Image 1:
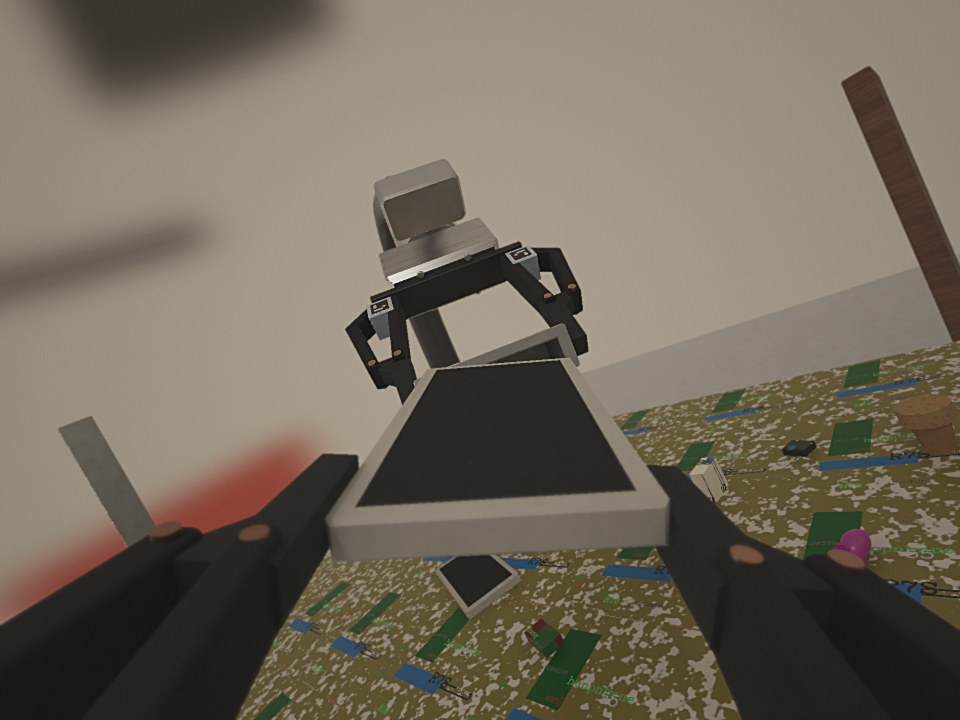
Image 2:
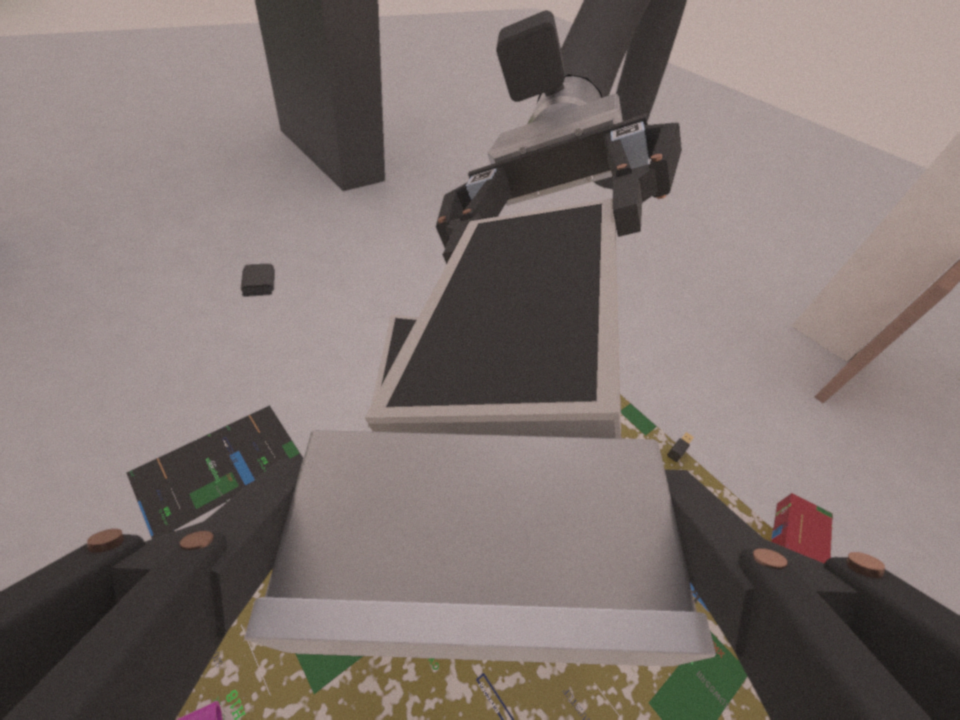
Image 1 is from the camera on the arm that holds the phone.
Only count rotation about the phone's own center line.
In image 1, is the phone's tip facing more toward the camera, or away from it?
away

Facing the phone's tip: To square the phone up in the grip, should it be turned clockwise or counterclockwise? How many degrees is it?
6° counterclockwise

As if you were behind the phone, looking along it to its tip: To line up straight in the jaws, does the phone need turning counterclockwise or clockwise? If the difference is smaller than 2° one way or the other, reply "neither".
clockwise
